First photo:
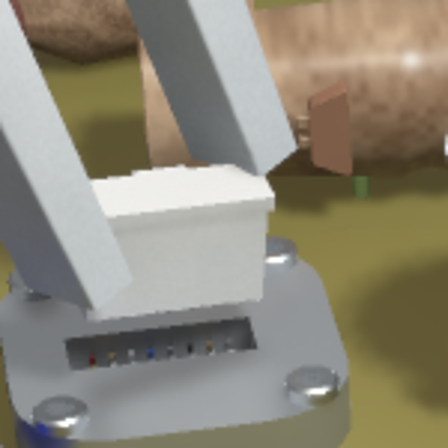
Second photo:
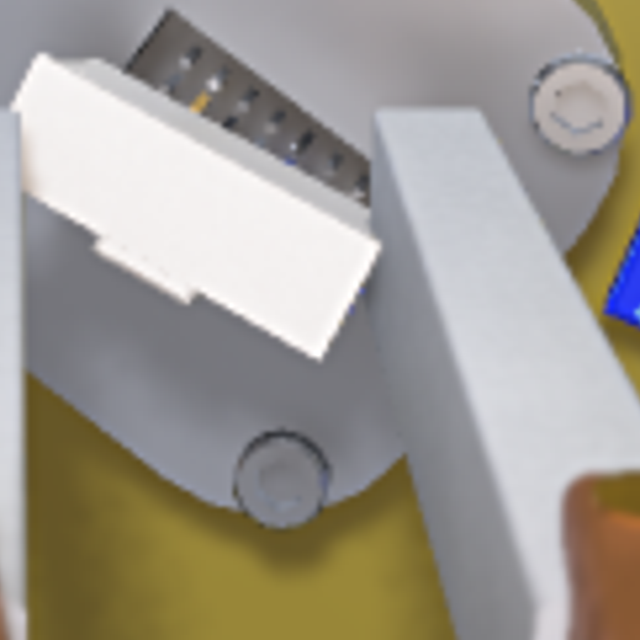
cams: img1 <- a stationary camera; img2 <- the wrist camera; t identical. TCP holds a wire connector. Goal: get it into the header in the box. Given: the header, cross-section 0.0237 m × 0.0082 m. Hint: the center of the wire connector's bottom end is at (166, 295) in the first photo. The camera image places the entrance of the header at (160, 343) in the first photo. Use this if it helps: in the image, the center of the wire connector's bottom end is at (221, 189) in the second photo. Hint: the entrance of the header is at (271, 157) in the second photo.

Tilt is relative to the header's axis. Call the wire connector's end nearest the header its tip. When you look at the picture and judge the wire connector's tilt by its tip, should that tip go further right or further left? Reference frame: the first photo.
The tip should go further right.

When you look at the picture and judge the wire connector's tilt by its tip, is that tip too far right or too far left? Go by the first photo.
The tip is too far left.

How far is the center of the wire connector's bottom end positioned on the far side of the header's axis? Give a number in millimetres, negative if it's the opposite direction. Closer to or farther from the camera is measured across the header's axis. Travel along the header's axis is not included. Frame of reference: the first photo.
3

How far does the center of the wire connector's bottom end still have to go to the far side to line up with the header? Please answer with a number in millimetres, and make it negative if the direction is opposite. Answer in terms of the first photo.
-3

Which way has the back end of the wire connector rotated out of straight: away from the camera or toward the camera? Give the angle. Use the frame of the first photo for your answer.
Toward the camera, 6.2°

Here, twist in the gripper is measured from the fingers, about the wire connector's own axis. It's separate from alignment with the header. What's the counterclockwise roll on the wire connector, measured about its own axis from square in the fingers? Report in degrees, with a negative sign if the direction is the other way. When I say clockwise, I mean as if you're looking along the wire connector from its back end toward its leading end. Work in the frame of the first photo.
-28.1

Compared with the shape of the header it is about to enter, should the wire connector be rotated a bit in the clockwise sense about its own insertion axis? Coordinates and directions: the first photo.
Yes

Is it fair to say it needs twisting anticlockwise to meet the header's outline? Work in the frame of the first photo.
No
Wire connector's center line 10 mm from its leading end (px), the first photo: (169, 229)
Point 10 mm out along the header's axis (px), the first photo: (153, 274)
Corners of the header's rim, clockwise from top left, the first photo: (64, 338), (248, 316), (257, 348), (70, 371)
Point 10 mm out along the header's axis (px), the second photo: (250, 189)
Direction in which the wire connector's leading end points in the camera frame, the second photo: [0.24, -0.02, 0.97]
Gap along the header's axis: 5 mm
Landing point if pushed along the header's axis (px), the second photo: (233, 172)
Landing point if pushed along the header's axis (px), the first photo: (169, 332)
